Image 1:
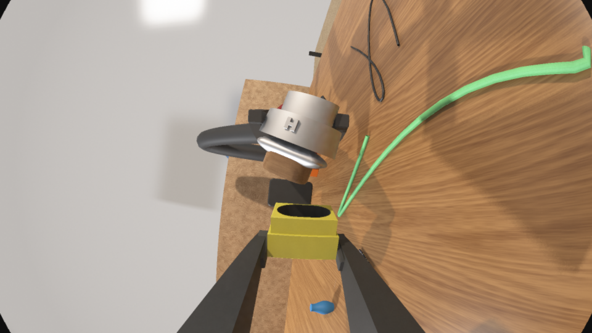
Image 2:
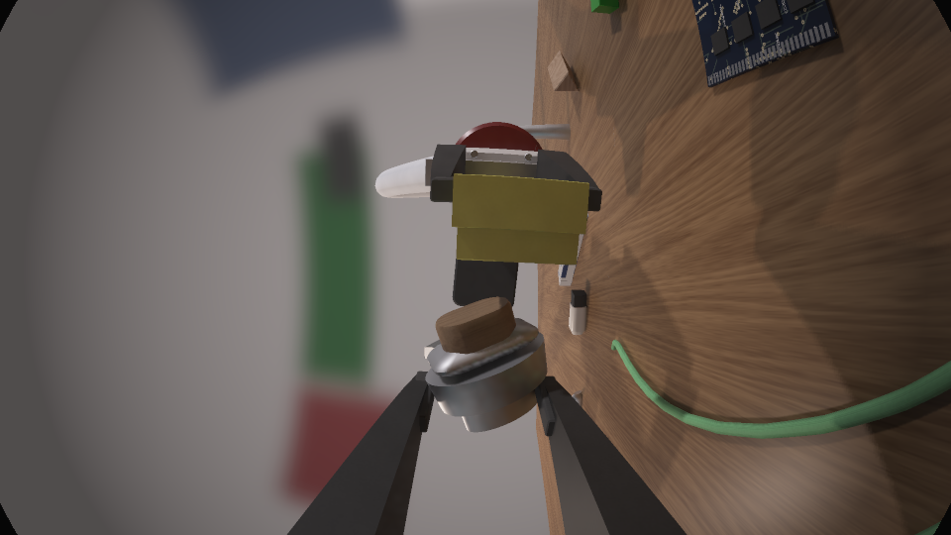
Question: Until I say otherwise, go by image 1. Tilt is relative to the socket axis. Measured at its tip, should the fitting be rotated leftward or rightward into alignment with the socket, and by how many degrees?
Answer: Rightward, 18.1°
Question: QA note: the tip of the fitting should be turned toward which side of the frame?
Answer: Right
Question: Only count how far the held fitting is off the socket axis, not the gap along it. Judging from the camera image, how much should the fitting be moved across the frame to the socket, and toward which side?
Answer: 12.8 mm toward the right
